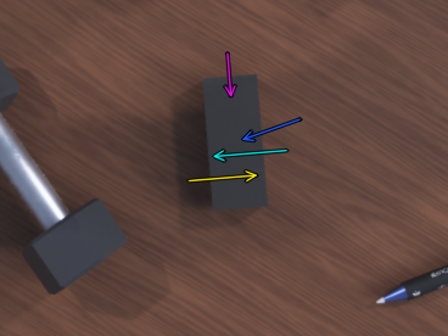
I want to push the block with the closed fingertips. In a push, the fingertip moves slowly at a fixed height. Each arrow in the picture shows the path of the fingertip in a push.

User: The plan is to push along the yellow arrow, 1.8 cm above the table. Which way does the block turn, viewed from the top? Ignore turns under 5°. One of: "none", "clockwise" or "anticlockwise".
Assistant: anticlockwise
